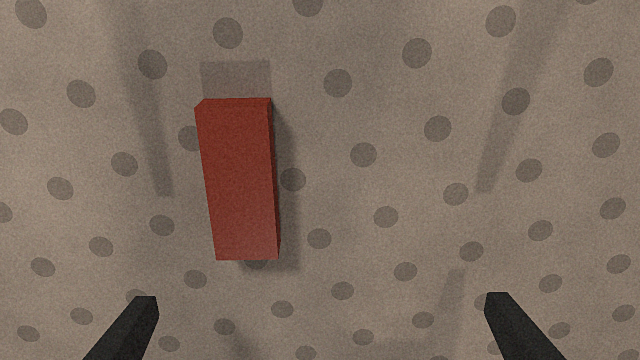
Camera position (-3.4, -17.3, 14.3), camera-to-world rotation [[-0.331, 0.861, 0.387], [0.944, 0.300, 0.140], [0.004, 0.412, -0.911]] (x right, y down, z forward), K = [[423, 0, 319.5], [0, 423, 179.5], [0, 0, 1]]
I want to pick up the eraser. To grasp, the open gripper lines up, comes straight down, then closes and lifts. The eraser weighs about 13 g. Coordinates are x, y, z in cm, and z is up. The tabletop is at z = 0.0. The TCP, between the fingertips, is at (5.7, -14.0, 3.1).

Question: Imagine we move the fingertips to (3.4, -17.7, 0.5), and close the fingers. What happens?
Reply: It's held firmly, and lifts cleanly.

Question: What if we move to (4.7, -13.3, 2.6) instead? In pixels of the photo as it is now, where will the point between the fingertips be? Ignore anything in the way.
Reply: (349, 279)

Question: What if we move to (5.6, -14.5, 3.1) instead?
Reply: (309, 298)

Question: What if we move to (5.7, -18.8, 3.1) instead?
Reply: (180, 265)

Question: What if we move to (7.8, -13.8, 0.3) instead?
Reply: (308, 296)
